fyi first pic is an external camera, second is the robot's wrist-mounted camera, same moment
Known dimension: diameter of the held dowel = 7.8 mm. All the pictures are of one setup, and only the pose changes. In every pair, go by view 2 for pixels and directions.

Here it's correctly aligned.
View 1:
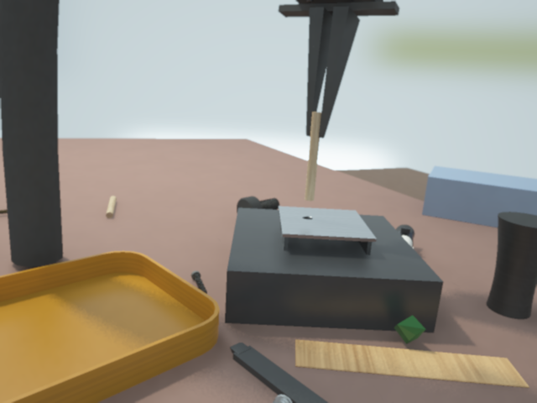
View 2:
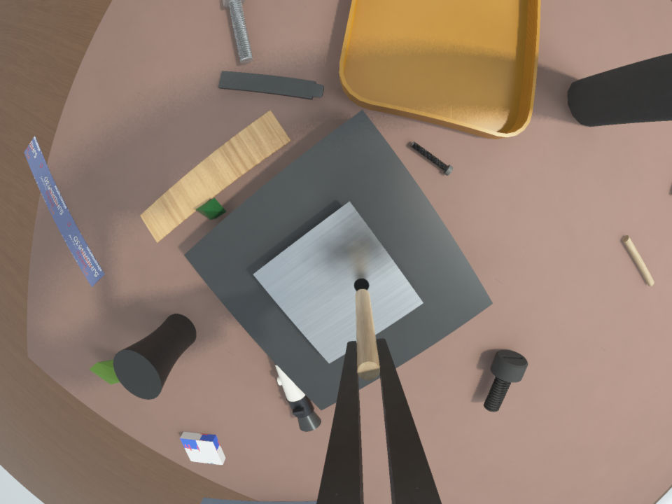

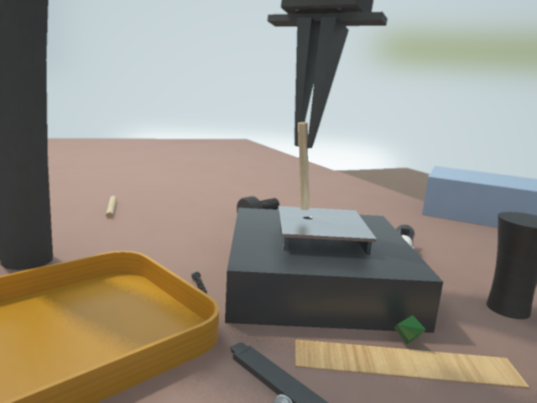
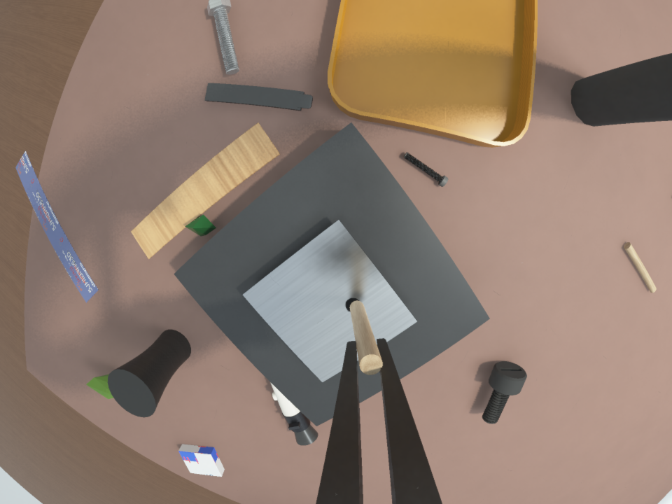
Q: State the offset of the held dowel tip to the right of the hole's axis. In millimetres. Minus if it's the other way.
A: 2
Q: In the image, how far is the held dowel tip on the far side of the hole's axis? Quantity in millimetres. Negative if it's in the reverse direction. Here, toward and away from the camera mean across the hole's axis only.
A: -2

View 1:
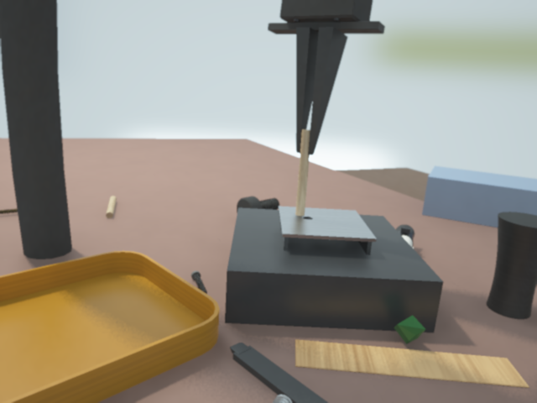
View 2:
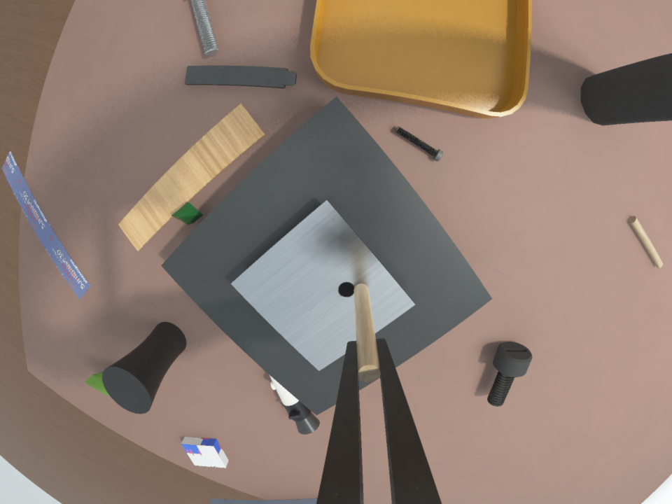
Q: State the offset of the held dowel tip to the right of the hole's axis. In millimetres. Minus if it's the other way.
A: 8

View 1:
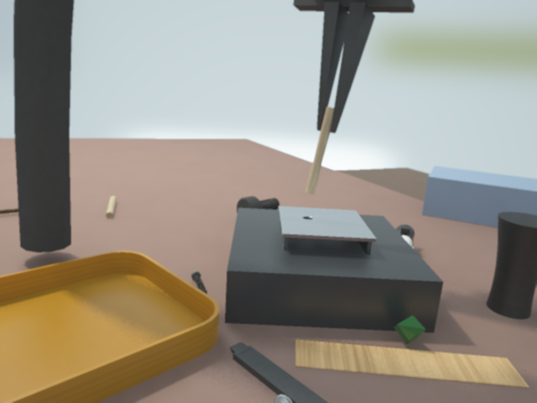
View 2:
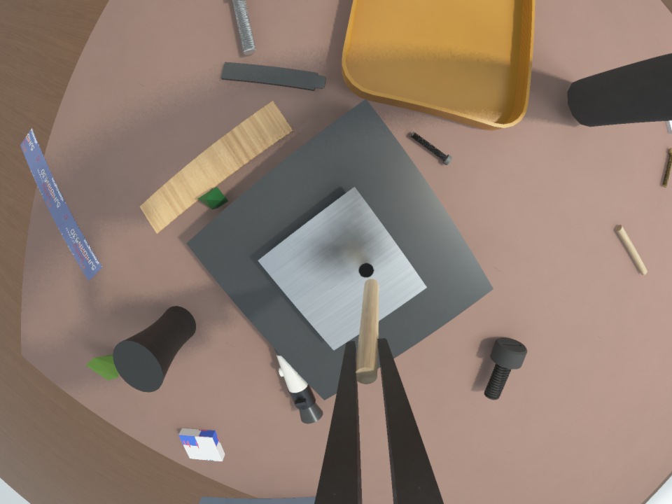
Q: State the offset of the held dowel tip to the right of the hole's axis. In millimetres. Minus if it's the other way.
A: 1
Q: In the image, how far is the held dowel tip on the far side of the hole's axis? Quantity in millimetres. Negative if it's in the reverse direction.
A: 2

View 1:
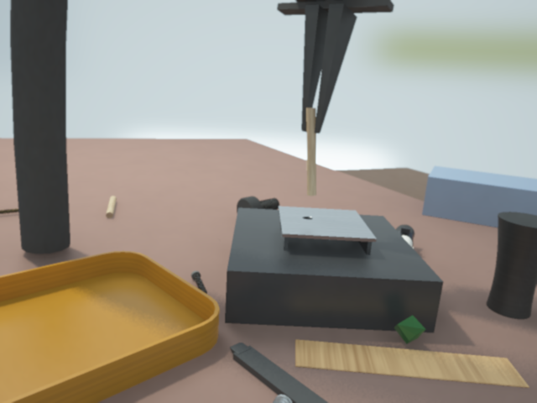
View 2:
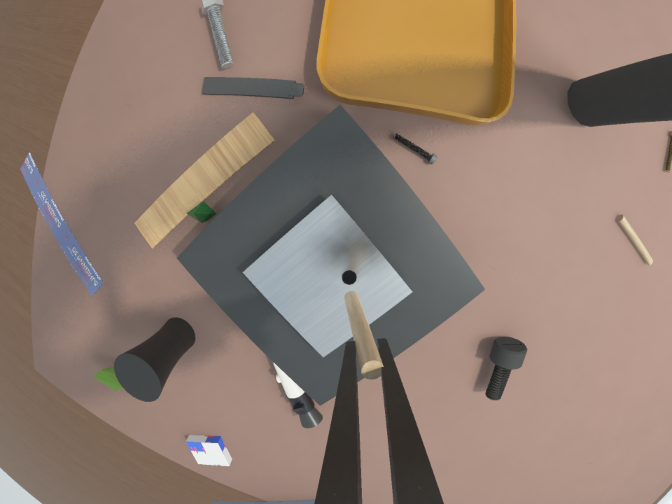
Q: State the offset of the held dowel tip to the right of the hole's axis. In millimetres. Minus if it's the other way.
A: 1
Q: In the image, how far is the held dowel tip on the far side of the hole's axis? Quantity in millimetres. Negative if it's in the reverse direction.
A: 5
